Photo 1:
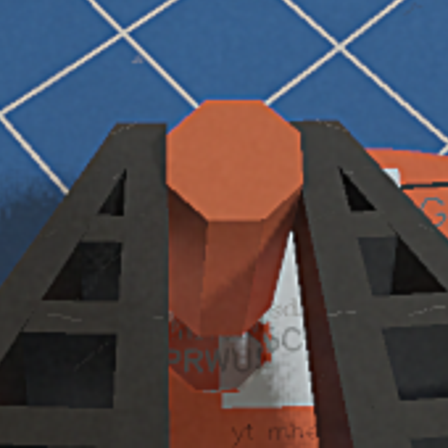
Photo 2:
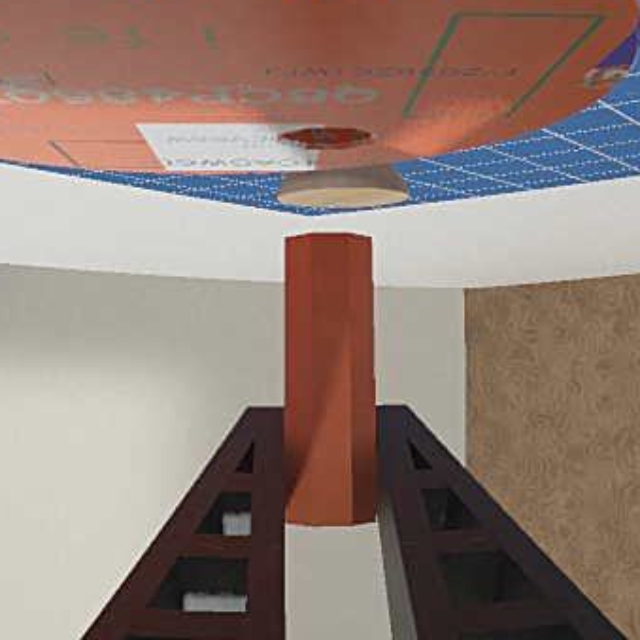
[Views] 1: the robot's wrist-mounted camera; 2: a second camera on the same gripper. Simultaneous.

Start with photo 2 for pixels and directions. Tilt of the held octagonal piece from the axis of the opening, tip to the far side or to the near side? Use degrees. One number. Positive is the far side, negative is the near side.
4
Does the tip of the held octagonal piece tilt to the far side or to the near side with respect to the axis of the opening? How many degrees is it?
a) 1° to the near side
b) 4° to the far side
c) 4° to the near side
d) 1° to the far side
b
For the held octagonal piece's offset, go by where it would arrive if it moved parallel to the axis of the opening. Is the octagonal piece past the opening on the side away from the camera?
Yes
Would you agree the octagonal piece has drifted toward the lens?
No
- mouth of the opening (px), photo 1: [215, 342]
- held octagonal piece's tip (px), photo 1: [219, 288]
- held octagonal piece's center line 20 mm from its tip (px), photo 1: [227, 219]
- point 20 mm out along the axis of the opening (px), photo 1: [222, 272]
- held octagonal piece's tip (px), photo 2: [327, 240]
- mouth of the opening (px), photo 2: [327, 139]
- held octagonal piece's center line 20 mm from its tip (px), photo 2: [329, 407]
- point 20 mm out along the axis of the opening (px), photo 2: [328, 305]
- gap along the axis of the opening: 1.21 cm
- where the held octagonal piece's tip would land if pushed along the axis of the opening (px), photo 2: [326, 141]
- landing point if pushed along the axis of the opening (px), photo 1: [215, 328]
